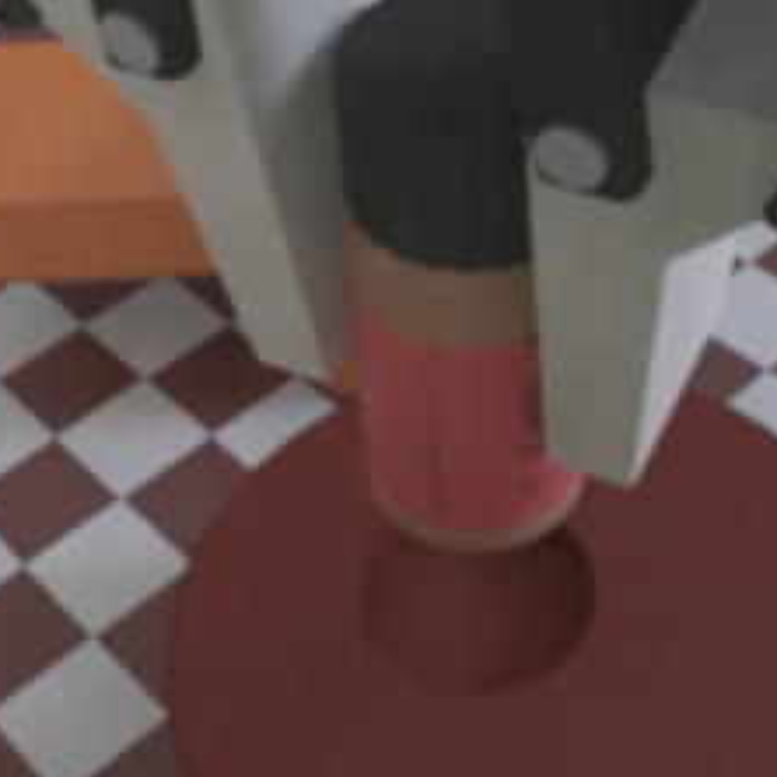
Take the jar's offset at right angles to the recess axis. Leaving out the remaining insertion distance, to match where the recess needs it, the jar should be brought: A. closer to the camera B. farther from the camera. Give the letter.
B
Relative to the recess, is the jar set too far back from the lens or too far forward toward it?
Too far forward toward the lens, 1.1 mm.
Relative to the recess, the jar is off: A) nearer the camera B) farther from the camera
A
